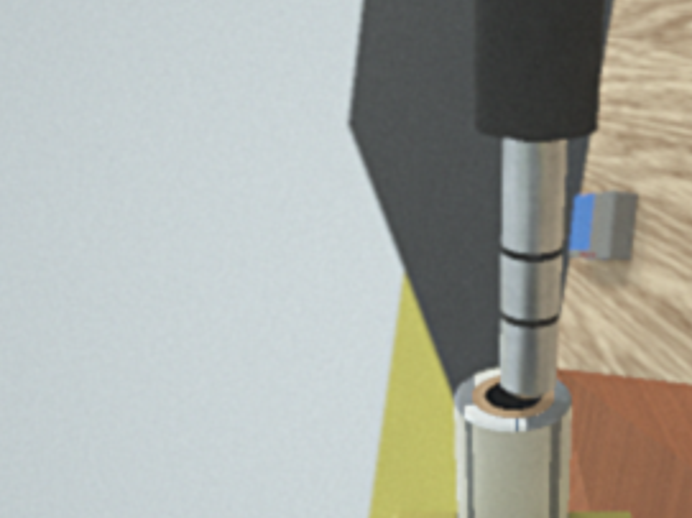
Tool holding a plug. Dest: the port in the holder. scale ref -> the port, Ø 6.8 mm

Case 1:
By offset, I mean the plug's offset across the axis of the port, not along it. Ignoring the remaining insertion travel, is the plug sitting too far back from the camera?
No.
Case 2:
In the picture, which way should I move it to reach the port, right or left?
left
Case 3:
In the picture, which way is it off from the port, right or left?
right
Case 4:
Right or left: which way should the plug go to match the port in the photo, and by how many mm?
Left, 1.7 mm
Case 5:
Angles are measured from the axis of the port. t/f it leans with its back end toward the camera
false
